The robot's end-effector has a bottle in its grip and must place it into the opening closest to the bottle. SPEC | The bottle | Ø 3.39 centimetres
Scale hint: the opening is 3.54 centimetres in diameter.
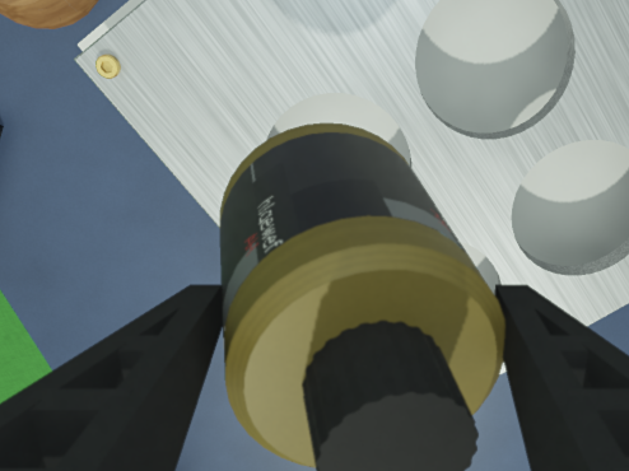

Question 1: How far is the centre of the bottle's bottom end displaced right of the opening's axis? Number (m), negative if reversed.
-0.0016
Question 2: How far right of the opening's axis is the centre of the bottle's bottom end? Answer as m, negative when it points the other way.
-0.0016
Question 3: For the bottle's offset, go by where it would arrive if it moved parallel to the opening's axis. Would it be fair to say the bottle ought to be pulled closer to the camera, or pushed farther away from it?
pushed
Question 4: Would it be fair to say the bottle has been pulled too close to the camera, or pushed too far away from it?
pulled
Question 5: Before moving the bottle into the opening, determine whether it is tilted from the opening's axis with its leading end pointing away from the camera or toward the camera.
toward
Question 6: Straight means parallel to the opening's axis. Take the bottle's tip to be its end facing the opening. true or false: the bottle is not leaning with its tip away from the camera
true
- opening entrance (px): (337, 169)
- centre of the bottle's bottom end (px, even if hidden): (322, 216)
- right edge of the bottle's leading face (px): (406, 221)
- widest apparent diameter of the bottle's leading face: 177 px
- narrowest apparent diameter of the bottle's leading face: 157 px
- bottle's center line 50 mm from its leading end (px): (388, 422)
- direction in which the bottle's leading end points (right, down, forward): [-0.21, -0.53, 0.82]
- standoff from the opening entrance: 0.0477 m
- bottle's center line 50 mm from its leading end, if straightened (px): (294, 391)
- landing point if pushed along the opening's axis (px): (333, 143)
